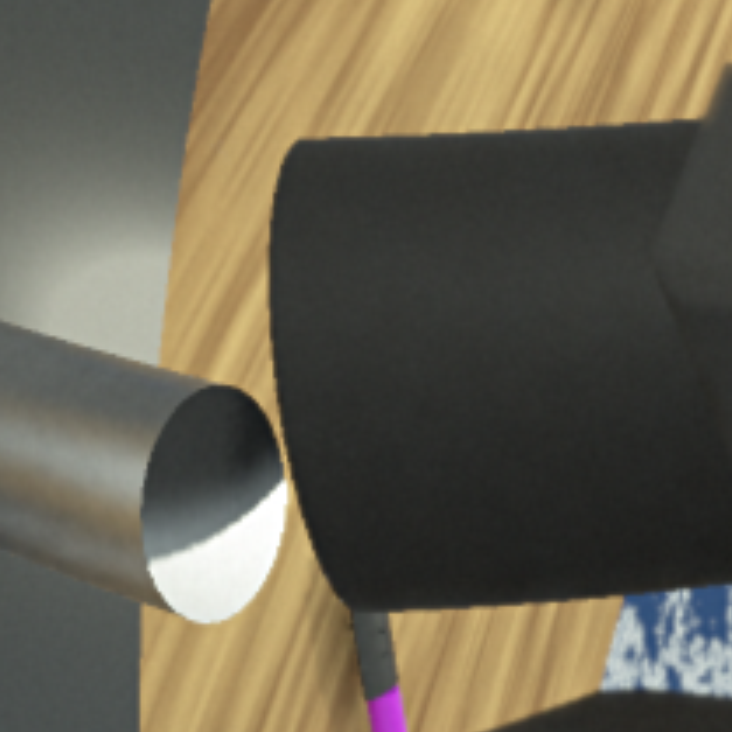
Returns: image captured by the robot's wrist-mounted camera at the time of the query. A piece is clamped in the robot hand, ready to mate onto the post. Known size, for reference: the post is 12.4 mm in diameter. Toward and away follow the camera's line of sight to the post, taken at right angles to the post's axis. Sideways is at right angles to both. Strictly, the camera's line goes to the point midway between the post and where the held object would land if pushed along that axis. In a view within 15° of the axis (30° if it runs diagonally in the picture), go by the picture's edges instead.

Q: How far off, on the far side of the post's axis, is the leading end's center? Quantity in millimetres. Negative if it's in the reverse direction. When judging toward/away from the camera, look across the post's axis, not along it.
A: 0.5
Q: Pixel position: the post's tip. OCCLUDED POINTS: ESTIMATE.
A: (217, 504)
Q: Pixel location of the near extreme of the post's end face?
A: (142, 489)
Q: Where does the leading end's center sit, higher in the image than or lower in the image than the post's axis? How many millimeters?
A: Higher, 7.8 mm
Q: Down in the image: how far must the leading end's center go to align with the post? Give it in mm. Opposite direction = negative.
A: 7.8
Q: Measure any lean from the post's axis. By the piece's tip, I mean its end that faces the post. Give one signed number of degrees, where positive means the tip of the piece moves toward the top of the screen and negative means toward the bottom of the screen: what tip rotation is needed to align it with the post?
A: 14.6
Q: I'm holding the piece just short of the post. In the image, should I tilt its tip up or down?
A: Up
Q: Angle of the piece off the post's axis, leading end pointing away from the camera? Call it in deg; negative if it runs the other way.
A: -20.6
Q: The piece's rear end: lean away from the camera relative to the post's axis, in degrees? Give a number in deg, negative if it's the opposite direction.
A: 20.6
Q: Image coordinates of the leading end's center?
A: (324, 376)
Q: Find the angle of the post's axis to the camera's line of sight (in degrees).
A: 54.2°
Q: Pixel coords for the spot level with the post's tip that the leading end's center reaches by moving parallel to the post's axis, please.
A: (244, 357)
